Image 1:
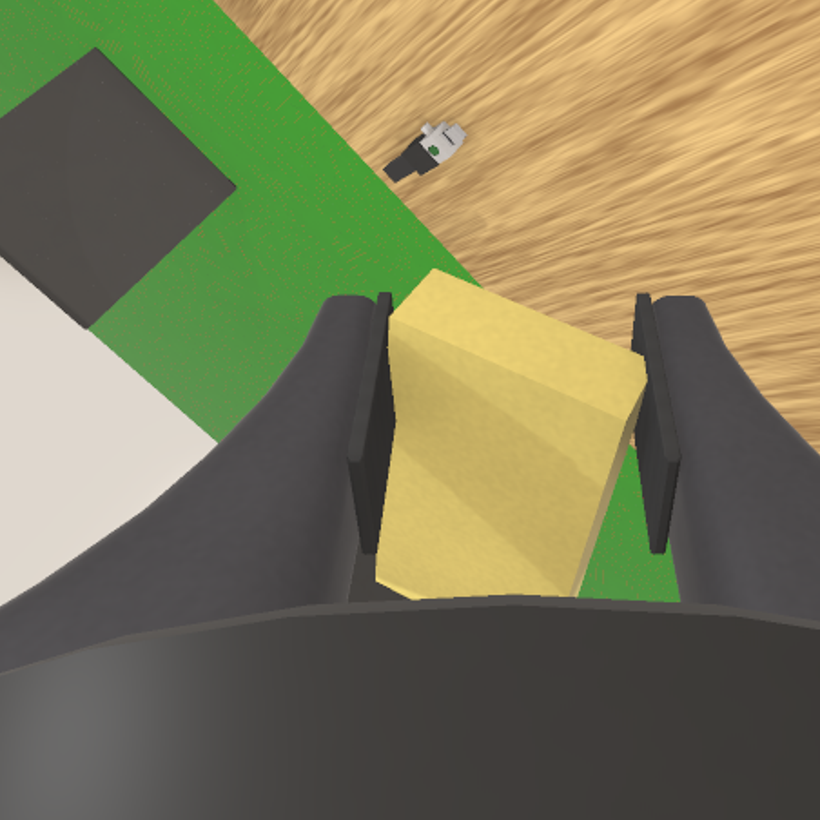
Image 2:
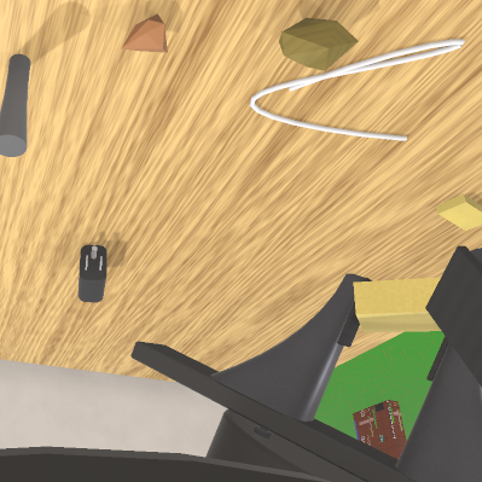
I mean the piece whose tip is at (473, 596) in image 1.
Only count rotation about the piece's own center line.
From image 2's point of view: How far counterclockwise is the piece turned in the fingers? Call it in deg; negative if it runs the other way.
25.5
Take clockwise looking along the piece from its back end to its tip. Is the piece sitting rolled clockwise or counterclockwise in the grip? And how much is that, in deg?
clockwise, 25.5°
